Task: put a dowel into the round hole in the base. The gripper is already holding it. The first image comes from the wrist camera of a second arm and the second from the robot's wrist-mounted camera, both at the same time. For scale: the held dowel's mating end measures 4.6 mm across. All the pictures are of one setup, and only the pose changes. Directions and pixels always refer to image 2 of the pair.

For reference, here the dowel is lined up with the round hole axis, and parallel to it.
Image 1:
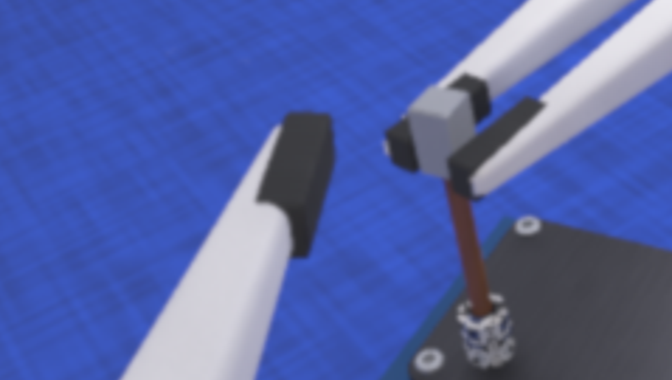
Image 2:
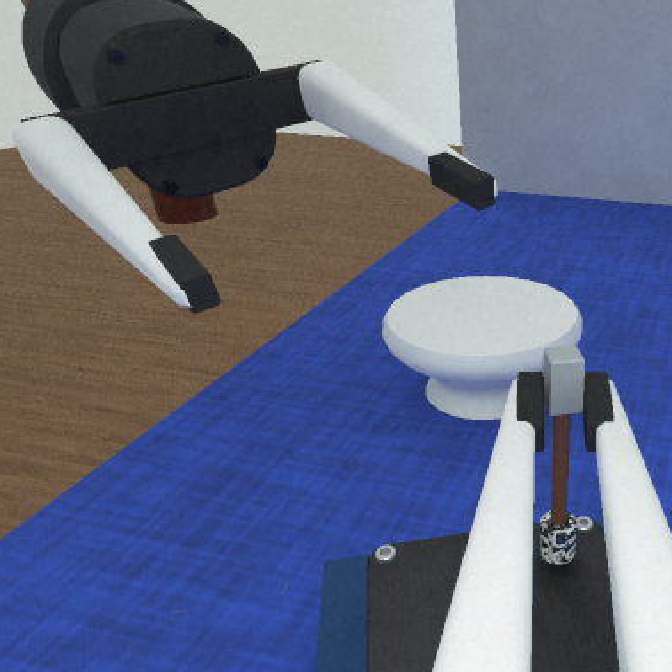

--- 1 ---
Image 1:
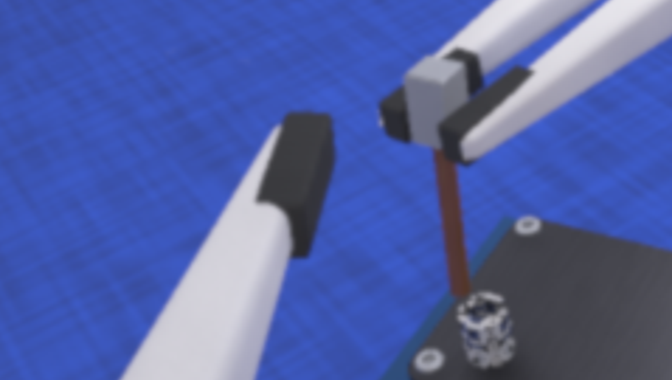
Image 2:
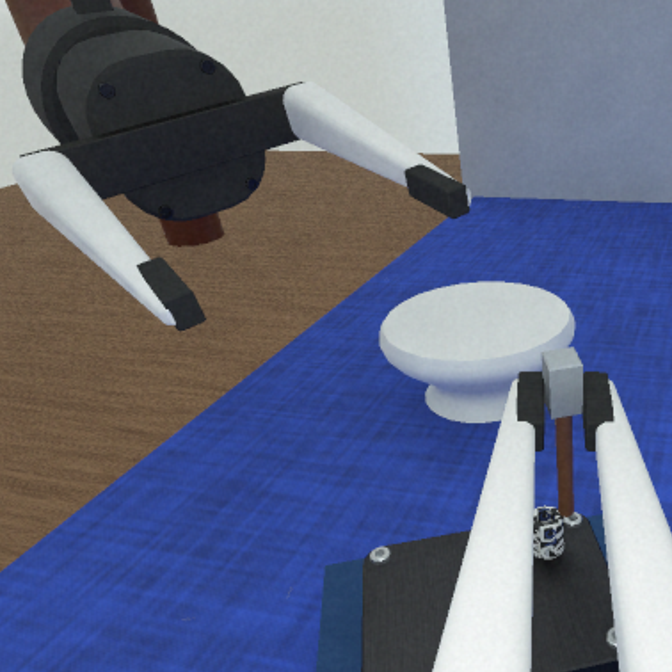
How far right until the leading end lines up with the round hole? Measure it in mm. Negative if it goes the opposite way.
-6.3
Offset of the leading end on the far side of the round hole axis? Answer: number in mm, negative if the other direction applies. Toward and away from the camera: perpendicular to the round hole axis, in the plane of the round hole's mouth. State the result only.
-0.3
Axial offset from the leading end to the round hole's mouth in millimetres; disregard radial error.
2.0 mm

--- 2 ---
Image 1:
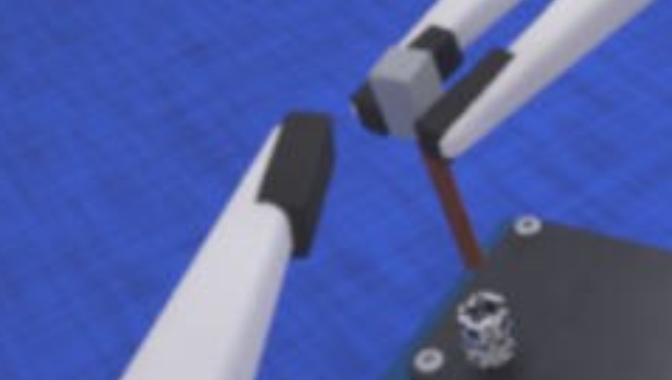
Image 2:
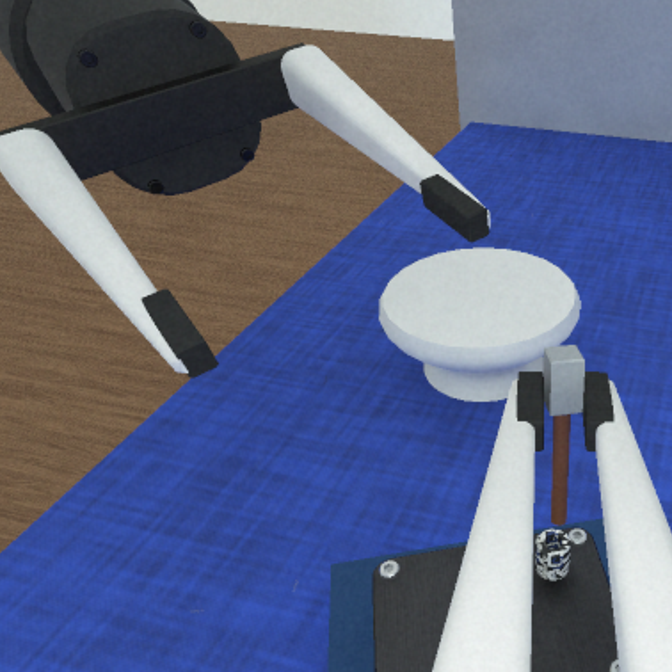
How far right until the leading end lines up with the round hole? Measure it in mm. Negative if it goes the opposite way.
-1.4
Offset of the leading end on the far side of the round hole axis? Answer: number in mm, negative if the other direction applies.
-1.6
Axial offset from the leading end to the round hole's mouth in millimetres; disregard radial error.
12.1 mm

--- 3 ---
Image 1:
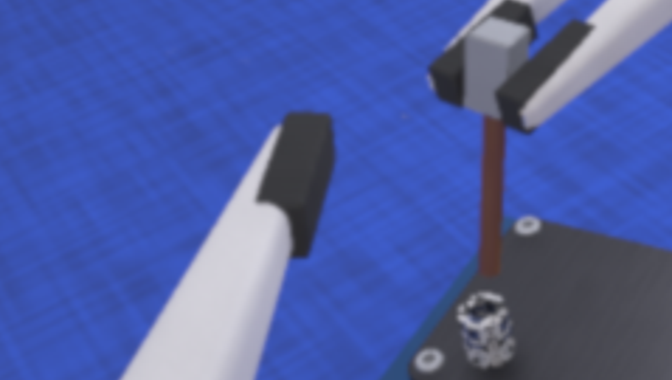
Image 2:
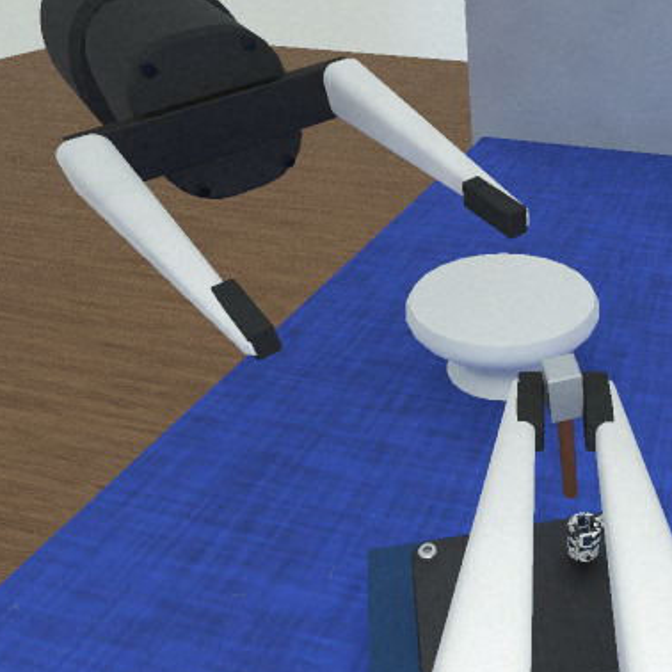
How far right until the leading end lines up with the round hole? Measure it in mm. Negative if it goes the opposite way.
5.0
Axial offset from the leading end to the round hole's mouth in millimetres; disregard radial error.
14.3 mm
